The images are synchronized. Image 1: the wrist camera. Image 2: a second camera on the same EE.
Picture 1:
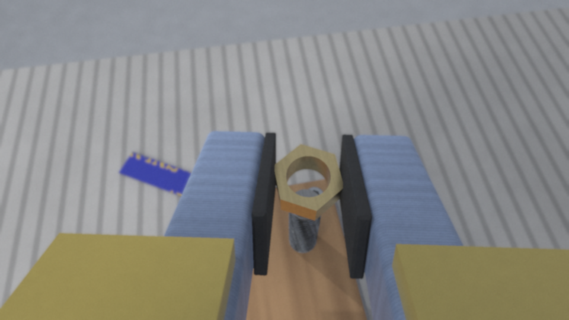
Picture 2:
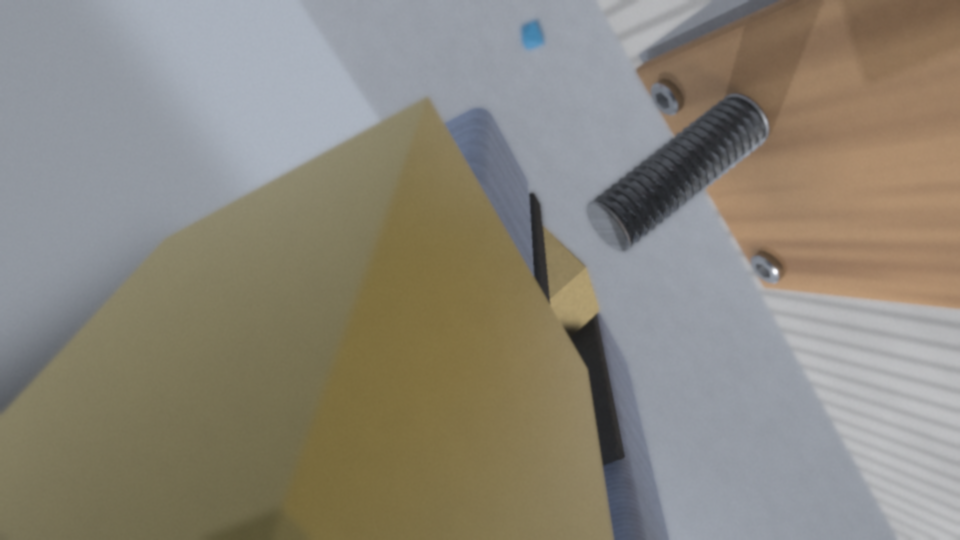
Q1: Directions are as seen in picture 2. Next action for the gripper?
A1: Swing the held nut's back end 3° toward the top of the picture and 5° away from the viewer, pivoting on its leading end. Then guide it straight on.
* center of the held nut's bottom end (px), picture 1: (307, 188)
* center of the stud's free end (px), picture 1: (305, 203)
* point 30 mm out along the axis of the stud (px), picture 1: (312, 130)
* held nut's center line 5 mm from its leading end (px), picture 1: (308, 179)
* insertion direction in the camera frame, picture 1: [0.01, 0.50, 0.86]
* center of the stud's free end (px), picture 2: (606, 228)
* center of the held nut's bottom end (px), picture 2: (557, 266)
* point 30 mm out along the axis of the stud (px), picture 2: (413, 379)
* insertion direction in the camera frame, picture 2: [0.78, -0.59, 0.20]
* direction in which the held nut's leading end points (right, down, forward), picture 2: [0.74, -0.61, 0.29]
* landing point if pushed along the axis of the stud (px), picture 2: (606, 228)
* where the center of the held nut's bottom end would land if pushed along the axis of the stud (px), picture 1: (305, 203)
